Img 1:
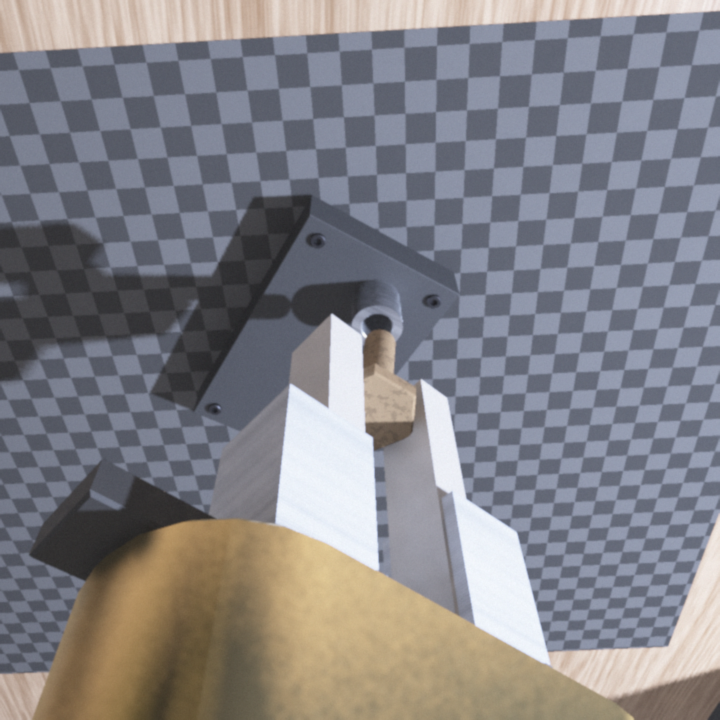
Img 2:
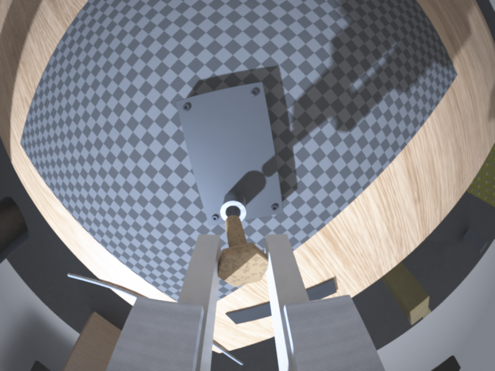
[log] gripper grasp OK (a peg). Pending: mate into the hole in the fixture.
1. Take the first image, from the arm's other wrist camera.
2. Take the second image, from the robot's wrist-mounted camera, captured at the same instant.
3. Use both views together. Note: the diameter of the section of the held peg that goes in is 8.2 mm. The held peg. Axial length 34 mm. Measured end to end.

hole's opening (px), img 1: (377, 327)
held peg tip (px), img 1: (379, 343)
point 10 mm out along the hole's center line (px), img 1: (378, 348)
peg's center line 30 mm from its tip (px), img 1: (373, 403)
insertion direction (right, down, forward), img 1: [-0.01, -0.59, 0.81]
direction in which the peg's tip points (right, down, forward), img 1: [0.07, -0.48, 0.88]
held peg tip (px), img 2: (232, 221)
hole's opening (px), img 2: (233, 212)
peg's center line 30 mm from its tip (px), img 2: (241, 262)
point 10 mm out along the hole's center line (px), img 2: (232, 221)
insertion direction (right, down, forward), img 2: [-0.03, -0.34, 0.94]
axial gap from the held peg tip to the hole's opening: 8.8 mm
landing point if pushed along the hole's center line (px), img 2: (233, 213)
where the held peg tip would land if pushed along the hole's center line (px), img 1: (378, 325)
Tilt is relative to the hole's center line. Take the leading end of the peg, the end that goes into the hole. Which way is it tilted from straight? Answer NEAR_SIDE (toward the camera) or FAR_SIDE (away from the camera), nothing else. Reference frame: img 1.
FAR_SIDE
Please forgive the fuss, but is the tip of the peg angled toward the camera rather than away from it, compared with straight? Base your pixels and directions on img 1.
No
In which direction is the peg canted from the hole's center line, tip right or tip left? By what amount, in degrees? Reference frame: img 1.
right, 4.5°
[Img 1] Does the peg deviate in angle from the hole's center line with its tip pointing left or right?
right
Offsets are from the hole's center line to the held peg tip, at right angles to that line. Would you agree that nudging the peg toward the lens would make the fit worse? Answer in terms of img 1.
Yes
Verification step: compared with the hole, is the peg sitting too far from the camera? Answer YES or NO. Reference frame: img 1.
NO
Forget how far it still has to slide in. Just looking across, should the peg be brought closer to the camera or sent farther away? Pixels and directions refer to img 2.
closer
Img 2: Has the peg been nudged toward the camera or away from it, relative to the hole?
Away from it
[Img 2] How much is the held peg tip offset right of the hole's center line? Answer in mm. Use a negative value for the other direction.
0.2
